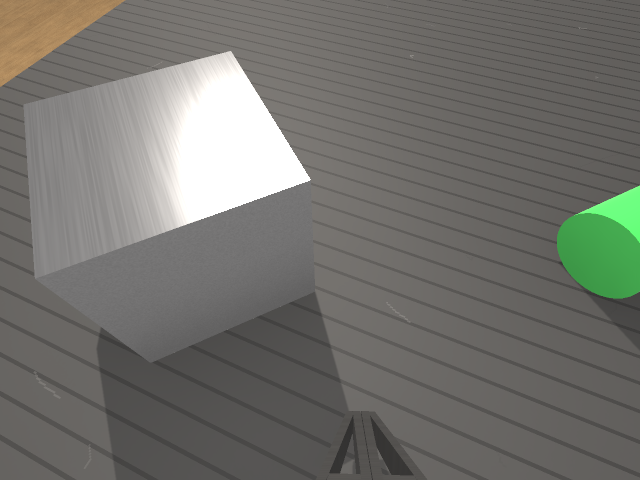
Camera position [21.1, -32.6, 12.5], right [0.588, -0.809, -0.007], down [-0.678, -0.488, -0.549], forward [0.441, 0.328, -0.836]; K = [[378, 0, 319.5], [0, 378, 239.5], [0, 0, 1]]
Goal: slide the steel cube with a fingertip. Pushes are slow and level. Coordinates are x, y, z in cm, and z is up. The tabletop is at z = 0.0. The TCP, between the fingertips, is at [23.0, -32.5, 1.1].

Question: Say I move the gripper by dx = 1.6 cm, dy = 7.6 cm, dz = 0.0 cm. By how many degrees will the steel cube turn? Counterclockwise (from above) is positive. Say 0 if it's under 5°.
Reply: 0

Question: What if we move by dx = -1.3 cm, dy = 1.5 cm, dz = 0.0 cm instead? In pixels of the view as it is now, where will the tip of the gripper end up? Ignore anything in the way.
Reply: [288, 427]

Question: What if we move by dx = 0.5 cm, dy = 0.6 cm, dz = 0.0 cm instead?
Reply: [352, 389]

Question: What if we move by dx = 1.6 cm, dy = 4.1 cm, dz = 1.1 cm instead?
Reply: [279, 283]

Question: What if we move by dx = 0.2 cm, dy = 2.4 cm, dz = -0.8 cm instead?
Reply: [298, 368]
